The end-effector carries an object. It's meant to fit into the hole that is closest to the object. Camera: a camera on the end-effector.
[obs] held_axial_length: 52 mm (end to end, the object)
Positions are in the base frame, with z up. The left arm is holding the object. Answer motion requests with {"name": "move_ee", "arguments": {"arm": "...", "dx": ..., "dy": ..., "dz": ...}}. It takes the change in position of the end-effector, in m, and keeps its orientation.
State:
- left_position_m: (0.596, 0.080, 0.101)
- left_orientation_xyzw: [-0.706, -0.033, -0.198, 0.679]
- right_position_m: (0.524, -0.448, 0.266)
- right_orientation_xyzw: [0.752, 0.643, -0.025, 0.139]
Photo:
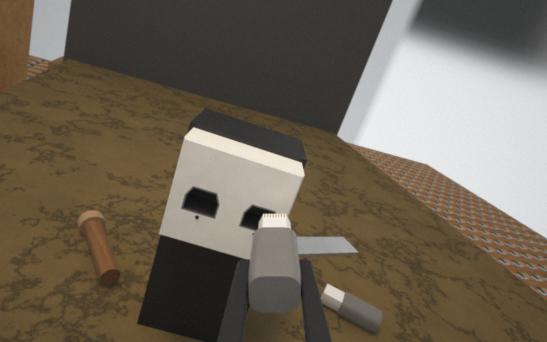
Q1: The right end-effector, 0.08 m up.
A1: {"name": "move_ee", "arguments": {"arm": "right", "dx": 0.000, "dy": 0.000, "dz": 0.080}}
